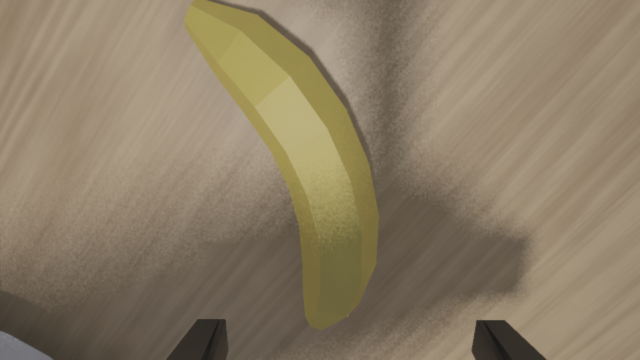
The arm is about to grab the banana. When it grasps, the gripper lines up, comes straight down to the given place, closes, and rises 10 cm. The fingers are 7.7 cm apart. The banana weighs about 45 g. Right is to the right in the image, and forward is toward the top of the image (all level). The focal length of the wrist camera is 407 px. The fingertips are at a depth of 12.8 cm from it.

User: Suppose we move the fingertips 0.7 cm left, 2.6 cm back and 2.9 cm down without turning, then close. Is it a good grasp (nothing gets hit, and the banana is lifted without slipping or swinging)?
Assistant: No.

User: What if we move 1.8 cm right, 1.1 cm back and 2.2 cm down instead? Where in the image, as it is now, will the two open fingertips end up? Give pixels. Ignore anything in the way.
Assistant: (291, 315) and (496, 315)

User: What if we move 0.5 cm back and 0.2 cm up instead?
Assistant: (227, 351) and (473, 351)
